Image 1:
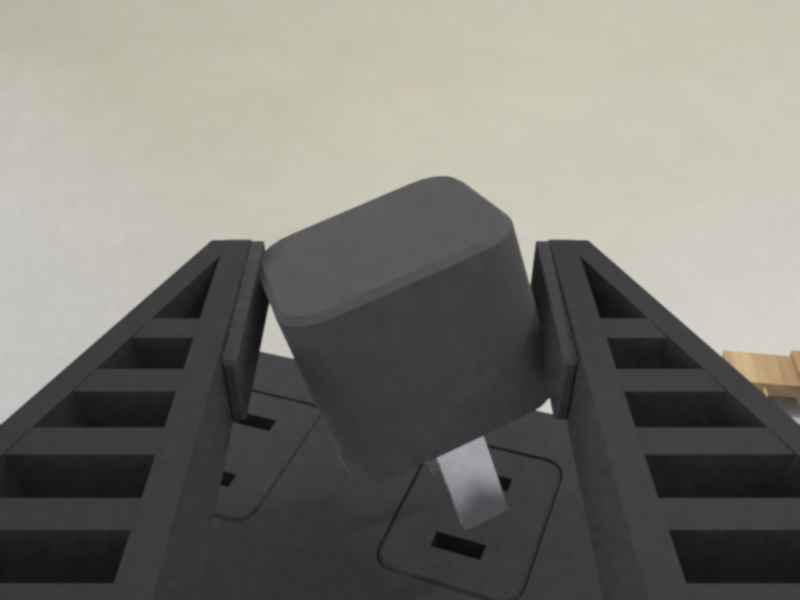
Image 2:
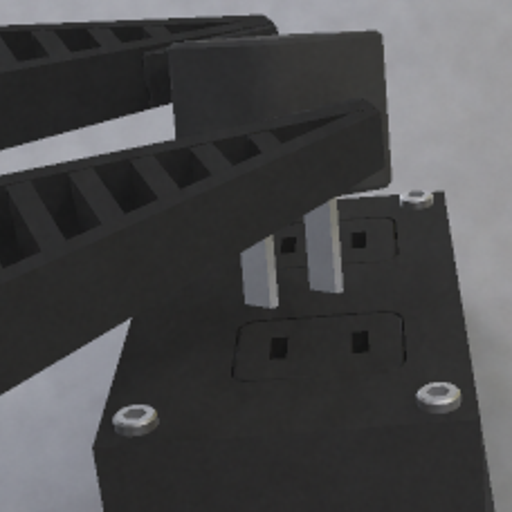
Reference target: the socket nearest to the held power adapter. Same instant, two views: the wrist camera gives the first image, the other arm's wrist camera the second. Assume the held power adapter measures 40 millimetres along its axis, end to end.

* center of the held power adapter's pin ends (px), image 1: (467, 489)
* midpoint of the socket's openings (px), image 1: (472, 511)
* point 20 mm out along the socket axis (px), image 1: (466, 412)
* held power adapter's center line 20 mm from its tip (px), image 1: (425, 375)
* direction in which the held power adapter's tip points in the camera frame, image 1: [0.30, 0.83, 0.47]
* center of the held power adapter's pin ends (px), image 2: (294, 300)
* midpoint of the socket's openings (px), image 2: (319, 345)
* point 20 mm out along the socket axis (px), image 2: (307, 226)
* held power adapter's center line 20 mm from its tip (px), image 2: (284, 170)
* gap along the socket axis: 8.4 mm
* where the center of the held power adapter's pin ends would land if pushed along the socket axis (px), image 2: (300, 348)
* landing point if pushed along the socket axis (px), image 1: (470, 528)
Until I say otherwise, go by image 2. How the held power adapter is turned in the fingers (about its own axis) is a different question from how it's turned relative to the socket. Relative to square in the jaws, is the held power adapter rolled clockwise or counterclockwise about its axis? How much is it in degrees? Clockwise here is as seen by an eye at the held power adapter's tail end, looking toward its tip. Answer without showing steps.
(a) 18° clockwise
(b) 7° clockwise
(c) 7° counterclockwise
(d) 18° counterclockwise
d
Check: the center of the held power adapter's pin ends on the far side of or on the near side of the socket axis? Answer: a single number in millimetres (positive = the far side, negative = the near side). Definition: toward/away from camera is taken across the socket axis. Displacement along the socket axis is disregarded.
-0.5
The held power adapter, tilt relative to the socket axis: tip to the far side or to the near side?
near side
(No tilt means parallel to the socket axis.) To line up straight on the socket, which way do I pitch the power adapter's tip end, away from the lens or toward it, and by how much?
Away from the lens, 14°
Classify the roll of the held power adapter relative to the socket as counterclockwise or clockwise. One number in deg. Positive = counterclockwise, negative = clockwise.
42
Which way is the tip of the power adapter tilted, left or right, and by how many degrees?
Left, 2 degrees
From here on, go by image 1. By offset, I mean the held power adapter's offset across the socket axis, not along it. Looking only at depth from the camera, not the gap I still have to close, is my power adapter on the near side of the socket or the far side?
It's on the near side.
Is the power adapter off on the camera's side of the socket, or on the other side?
the camera's side
